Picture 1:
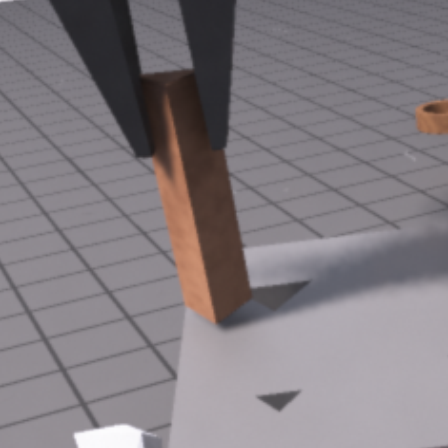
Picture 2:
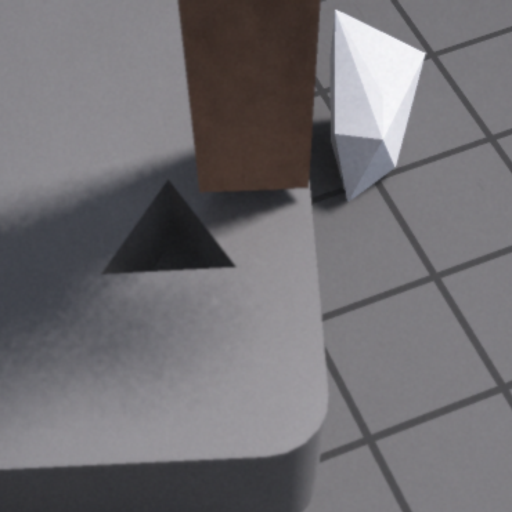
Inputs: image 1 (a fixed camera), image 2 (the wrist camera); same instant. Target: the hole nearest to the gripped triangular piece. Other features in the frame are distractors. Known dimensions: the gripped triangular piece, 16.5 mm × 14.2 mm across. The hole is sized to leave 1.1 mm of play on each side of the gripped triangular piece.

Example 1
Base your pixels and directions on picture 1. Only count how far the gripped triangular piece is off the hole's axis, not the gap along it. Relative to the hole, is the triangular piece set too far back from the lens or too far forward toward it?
Too far forward toward the lens, 10.2 mm.

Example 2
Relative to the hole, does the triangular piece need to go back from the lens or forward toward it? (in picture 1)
Back from the lens, 10.2 mm.

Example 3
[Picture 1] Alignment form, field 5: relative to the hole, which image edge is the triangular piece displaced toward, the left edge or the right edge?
Left edge
